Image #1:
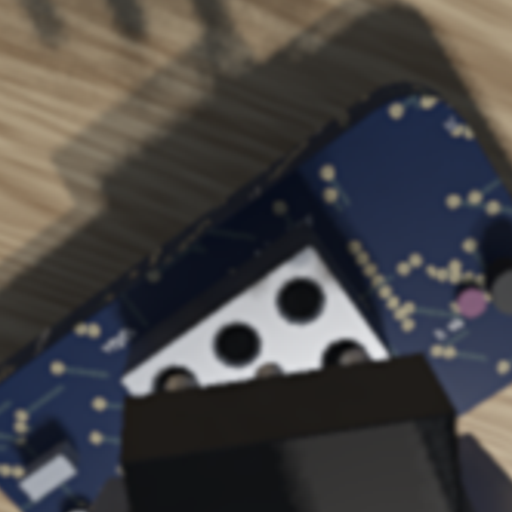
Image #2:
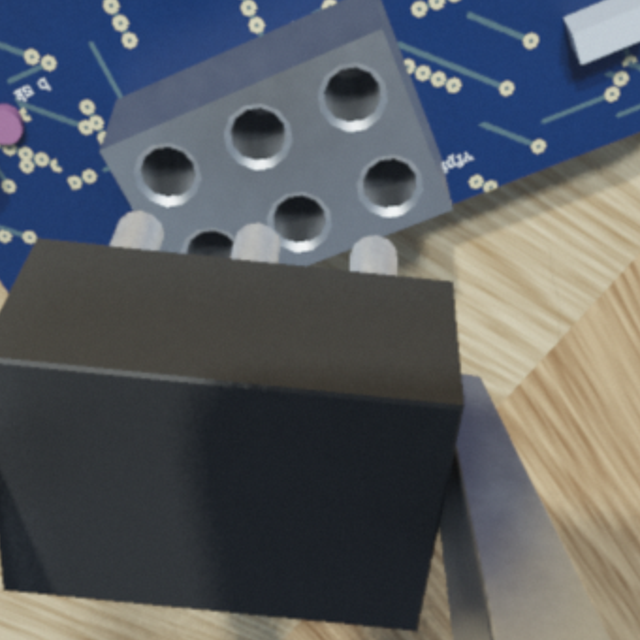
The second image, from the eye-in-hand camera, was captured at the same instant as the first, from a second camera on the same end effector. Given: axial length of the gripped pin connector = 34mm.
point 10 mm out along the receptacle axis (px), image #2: (277, 219)
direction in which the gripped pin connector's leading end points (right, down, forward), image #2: [0.05, -0.61, 0.79]
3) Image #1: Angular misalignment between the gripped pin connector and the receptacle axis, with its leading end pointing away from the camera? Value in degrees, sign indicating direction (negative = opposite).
+0.1
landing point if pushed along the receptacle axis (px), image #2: (261, 197)
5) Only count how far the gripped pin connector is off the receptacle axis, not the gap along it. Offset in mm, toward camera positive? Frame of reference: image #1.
2.5 mm
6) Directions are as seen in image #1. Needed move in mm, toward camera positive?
-2.5 mm
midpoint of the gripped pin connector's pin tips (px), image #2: (254, 295)
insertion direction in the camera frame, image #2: [-0.01, -0.62, 0.78]
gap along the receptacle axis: 23.2 mm
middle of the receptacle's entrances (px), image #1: (259, 374)
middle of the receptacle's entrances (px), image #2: (279, 180)
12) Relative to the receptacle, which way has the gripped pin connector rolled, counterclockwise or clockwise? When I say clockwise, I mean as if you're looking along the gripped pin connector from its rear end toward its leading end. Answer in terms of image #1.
clockwise
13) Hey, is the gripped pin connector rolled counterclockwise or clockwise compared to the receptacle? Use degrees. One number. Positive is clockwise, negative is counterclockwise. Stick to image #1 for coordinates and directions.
+28.3
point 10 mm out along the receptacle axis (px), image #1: (261, 399)
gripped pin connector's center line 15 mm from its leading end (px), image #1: (285, 464)
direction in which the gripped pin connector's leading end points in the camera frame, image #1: [-0.09, -0.49, 0.87]
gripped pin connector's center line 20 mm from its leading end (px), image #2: (234, 405)
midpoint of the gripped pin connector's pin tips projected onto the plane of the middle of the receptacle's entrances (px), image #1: (270, 358)
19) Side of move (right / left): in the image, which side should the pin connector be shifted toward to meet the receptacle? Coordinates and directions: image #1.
Left
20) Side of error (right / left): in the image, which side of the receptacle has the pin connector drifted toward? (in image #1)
Right
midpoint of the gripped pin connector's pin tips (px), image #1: (275, 418)
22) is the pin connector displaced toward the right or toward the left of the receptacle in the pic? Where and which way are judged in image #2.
toward the left
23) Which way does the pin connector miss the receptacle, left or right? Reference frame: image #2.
left
